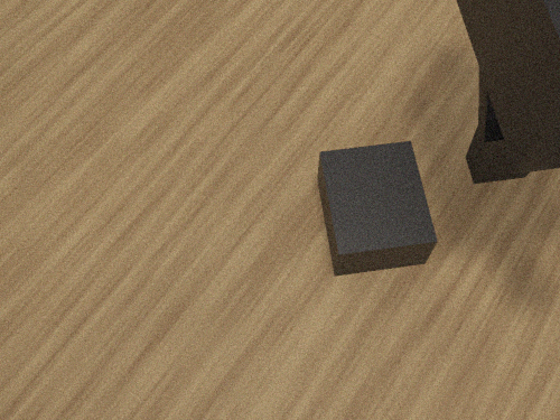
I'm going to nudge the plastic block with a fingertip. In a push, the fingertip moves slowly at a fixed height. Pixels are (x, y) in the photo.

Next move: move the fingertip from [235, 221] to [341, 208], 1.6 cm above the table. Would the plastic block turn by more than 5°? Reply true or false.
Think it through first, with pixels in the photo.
In the photo, it goes mostly right.
The center of mass is at [372, 208]. Projected to the push's height, it's at [374, 204].
The push's line passes through the center of mass.
Pushing right, through the center of mass, slides it with almost no turn.
Answer: false
